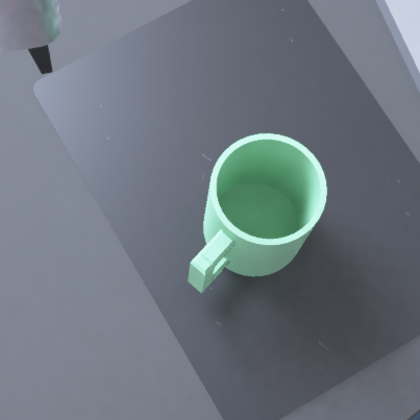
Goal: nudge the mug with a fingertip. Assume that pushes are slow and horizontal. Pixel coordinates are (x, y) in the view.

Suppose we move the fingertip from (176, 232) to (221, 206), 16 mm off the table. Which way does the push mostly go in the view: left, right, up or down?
right

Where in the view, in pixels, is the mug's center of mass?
(252, 218)

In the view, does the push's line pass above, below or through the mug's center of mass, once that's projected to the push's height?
Above it

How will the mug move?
It slides, and turns clockwise by about 10° (seen from above).
